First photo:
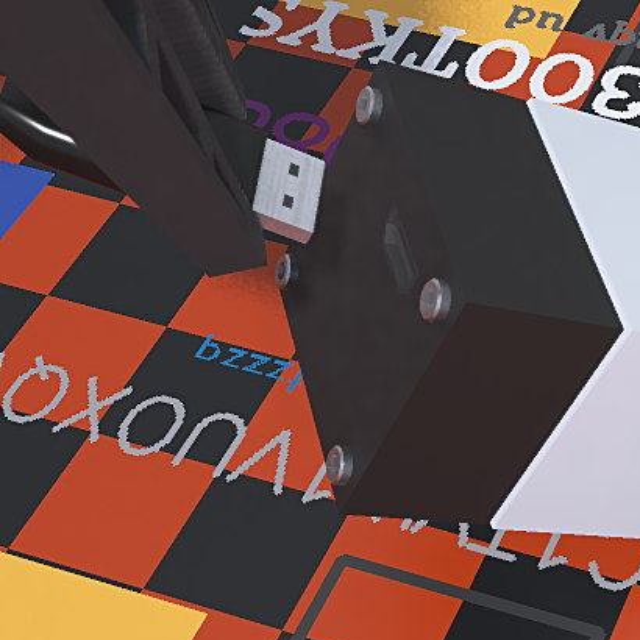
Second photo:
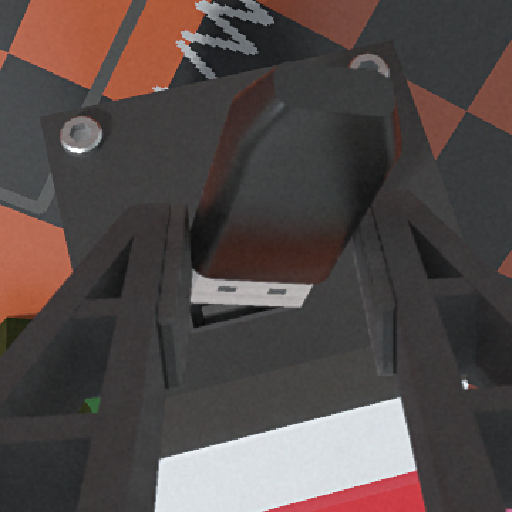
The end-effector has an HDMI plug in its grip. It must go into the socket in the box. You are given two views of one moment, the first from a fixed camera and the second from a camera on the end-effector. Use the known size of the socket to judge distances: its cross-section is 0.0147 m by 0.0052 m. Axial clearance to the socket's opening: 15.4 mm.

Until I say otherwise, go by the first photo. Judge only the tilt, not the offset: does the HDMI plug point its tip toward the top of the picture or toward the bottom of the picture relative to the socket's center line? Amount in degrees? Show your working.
Tip at (314, 206)
30 mm back along its center line: (96, 122)
If it were straight, that would be at (93, 161)
The difference has a component of 40.0 px toward the top of the picture
At about 7.66 px/mm, that's 40.0 / 7.66 = 5.2 mm
Its back end leans asin(5.2 / 30) = 10° that way, so its tip points toward the bottom of the picture
=> 10 degrees down

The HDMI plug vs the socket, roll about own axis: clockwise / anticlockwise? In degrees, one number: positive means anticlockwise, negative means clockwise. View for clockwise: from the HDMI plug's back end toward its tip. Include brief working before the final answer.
Across its tip, its midline runs from (308, 242) to (320, 171)
Matched to the socket, that would run from (312, 236) to (317, 178)
So it's rolled about 11° clockwise
=> -11

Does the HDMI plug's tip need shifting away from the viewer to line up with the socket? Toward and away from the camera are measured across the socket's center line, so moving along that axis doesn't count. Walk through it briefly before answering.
The first photo: tip at (314, 206), socket at (398, 253)
The second photo: tip at (244, 289), socket at (241, 299)
Let g be the gap along the axis, d the offset away from the first photo's camera, and s the offset downward in the first photo
s ≈ -4.3 mm
In the first photo it looks 12.5 mm out along the axis: 0.91 g + 0.42 d = 12.5
In the second photo it looks 0.5 mm across the axis (right is positive): 0.7 d - 0.71 s = 0.5
Solving: g = 15.4 mm, d = -3.6 mm
=> Yes

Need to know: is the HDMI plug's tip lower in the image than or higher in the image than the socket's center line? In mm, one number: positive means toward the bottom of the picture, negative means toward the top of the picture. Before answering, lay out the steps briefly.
Tip at (314, 206), socket at (398, 253)
Gap along the axis ≈ 15.4 mm
Pushed straight in, it lands at (413, 226)
Its miss has a component of 28.7 px toward the top of the picture
Scale that way ≈ 6.66 px/mm
Offset = 28.7 / 6.66 = 4.3 mm
=> -4.3

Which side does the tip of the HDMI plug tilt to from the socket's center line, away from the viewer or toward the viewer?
Toward

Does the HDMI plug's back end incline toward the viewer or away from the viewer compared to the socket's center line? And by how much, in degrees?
11 degrees away
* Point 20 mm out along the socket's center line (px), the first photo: (269, 228)
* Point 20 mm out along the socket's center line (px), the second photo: (232, 233)
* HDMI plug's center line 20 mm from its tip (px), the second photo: (281, 208)
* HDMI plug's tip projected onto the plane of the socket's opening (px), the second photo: (249, 335)

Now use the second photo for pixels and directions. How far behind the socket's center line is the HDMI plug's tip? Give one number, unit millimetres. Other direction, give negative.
-5.6
